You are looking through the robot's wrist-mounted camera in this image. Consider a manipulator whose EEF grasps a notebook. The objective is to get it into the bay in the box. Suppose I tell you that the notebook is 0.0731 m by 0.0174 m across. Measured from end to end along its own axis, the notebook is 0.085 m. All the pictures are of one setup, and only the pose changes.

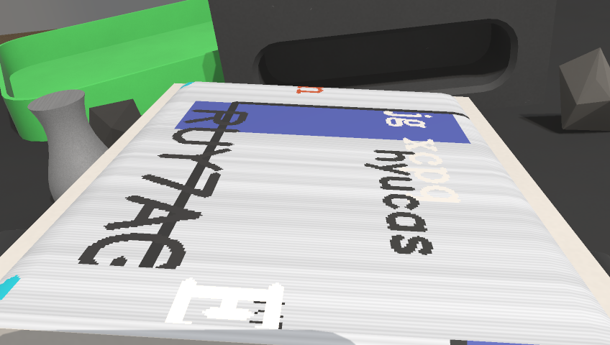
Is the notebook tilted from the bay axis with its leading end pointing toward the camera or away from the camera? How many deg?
away, 4.6°

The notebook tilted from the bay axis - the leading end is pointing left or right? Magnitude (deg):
right, 0.6°

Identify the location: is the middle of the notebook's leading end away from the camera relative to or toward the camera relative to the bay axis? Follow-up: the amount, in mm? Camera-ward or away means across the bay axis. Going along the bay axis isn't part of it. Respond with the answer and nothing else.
0 mm

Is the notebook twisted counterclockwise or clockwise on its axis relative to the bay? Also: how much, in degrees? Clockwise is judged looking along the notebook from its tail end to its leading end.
clockwise, 8.5°
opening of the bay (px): x=382, y=67
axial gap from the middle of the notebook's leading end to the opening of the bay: 29 mm

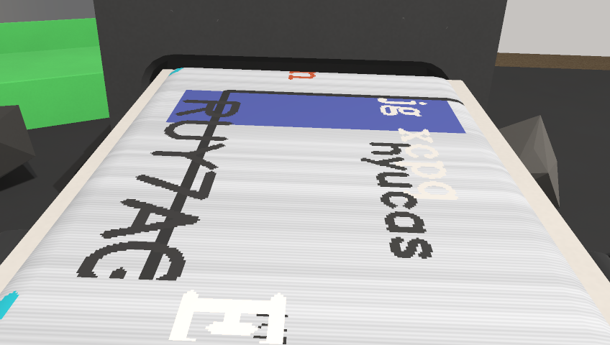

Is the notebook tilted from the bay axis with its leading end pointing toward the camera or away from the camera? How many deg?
toward, 4.0°

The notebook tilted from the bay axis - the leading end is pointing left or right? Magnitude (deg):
right, 1.9°

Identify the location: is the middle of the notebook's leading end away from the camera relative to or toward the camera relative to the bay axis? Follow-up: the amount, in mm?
0 mm

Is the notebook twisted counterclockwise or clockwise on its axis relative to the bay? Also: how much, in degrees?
0.0°
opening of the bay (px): x=297, y=101
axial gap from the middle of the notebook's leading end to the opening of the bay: 2 mm

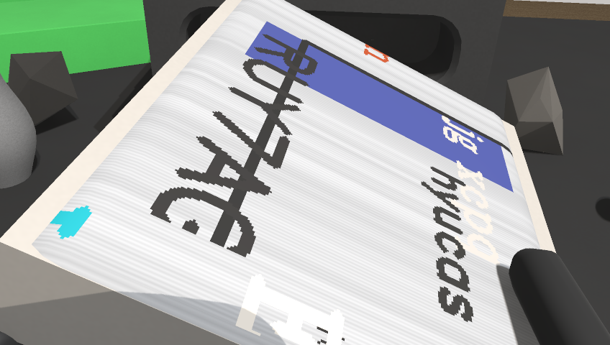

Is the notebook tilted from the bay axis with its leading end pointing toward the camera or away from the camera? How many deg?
toward, 3.5°

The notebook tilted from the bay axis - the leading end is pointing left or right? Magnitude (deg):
right, 8.2°

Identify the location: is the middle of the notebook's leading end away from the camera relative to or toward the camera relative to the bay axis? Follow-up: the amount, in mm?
away, 2 mm

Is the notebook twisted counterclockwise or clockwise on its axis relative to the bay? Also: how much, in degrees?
clockwise, 24.2°
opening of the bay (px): x=319, y=51
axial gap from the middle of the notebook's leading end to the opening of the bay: 22 mm
